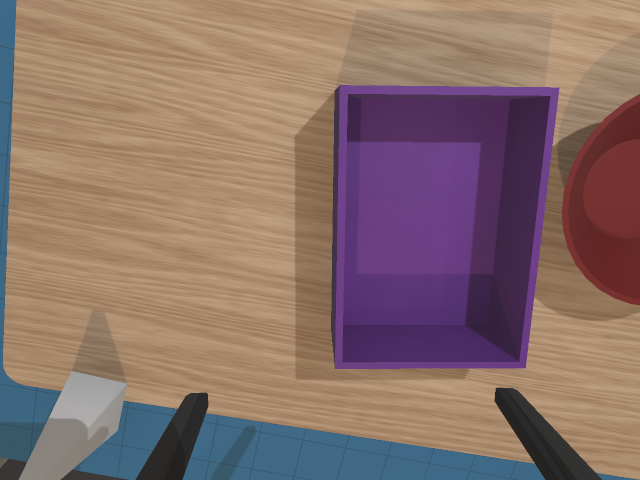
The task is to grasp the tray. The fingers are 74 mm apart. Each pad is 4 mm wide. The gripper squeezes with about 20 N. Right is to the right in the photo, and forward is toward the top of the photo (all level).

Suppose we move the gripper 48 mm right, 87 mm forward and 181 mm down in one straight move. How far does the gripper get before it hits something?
About 175 mm

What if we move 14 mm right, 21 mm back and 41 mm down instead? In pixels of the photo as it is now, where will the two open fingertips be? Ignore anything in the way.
(274, 386) and (485, 383)

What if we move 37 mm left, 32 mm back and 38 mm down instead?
(127, 422) and (340, 418)

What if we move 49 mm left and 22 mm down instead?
(57, 359) and (304, 355)

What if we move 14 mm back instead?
(211, 445) and (489, 440)

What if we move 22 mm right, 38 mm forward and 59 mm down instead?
(297, 211) and (504, 209)

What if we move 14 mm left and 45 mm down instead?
(195, 326) and (408, 323)
